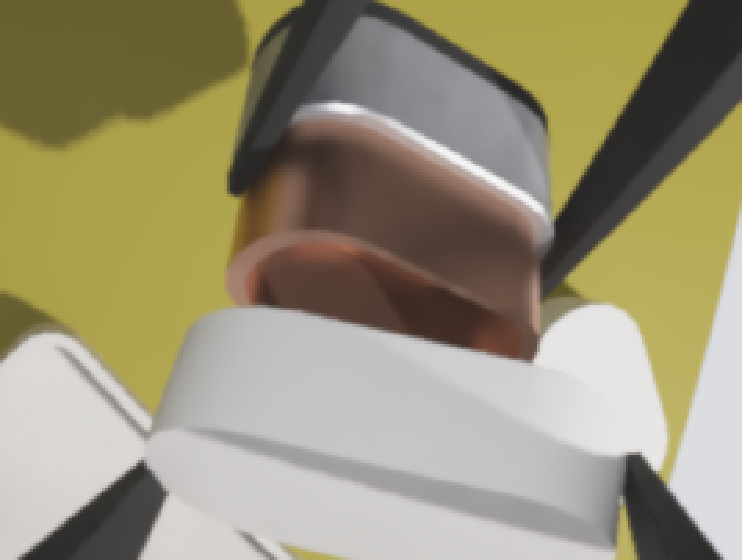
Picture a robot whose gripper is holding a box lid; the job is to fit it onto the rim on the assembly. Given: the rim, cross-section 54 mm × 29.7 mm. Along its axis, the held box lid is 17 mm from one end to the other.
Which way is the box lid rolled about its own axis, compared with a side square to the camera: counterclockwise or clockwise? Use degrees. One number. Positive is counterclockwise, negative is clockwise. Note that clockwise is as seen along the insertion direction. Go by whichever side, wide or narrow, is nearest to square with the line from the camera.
2
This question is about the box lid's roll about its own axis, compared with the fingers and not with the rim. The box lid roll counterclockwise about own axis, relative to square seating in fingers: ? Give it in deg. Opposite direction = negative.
-9
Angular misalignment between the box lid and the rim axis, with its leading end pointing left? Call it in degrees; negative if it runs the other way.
-9
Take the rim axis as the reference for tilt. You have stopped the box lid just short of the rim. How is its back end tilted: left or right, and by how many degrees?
Left, 9°
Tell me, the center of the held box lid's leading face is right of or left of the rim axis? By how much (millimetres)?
3.0 mm right
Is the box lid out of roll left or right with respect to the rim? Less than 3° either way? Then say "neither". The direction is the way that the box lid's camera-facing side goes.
left
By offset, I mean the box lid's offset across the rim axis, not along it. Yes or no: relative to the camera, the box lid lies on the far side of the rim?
No
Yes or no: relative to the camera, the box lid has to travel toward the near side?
No
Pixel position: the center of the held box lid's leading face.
(402, 405)
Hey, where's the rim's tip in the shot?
(387, 320)
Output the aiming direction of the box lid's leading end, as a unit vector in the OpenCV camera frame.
[0.20, -0.77, 0.61]
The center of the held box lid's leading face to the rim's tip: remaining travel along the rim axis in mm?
23.1 mm
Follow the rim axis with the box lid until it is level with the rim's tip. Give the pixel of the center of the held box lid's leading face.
(411, 263)
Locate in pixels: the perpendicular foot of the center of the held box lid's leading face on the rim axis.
(377, 452)
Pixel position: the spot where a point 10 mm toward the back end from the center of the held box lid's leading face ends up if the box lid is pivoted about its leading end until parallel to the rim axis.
(398, 474)
